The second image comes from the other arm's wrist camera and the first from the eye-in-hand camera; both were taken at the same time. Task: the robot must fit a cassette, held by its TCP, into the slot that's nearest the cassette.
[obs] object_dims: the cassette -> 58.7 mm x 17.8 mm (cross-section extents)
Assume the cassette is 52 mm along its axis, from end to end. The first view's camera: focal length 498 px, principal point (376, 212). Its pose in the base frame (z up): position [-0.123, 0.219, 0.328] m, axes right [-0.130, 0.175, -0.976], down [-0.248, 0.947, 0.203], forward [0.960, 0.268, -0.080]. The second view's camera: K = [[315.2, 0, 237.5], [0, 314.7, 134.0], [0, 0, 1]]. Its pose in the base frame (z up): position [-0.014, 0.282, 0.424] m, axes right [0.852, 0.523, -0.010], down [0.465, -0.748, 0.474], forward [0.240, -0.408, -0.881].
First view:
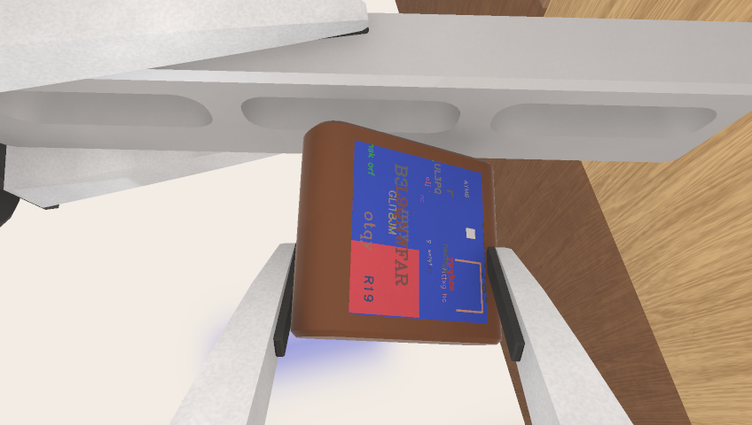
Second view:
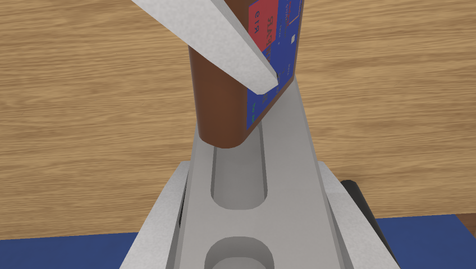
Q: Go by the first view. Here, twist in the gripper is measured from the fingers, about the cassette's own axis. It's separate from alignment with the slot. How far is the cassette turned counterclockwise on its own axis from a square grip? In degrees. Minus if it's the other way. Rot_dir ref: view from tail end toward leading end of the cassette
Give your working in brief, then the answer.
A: Across its leading end, its midline runs from (313, 128) to (479, 171)
Square in the fingers, that would run from (305, 149) to (502, 154)
So it's rolled about 30° clockwise
So: -30
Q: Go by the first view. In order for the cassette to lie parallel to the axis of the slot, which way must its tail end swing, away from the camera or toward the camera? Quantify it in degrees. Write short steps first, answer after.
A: If it were straight, the cassette would be seen about 67° from end-on
It's seen about 66° from end-on
Its tail end leans 67 - 66 = 1° toward the camera, so its leading end points away from the camera
So: 1° away
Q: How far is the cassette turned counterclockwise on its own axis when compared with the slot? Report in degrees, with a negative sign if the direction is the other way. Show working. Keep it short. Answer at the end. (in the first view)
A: Across its leading end, its midline runs from (313, 128) to (479, 171)
Matched to the slot, that would run from (305, 149) to (502, 154)
So it's rolled about 30° clockwise
So: -30
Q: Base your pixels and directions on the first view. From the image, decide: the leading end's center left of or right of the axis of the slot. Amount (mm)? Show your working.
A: Leading end at (404, 151), slot at (351, 116)
Gap along the axis ≈ 8.2 mm
Pushed straight in, it lands at (404, 125)
Its miss has a component of 53.6 px right
Scale that way ≈ 3.52 px/mm
Offset = 53.6 / 3.52 = 15.2 mm
So: 15.2 mm right
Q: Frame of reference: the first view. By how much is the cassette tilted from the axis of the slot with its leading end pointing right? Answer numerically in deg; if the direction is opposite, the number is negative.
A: 0
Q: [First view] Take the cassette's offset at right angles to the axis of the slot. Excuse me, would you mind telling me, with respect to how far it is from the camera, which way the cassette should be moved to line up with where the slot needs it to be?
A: Nearer the camera
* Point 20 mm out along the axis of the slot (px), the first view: (348, 183)
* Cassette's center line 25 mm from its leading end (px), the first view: (404, 237)
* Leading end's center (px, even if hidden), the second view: (251, 103)
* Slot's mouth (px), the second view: (238, 144)
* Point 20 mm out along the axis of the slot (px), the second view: (239, 102)
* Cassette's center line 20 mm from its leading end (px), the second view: (252, 59)
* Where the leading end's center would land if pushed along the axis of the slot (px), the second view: (250, 119)
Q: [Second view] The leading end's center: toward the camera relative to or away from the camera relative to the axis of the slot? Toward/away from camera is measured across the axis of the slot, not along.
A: Away
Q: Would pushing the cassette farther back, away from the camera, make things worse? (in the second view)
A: Yes
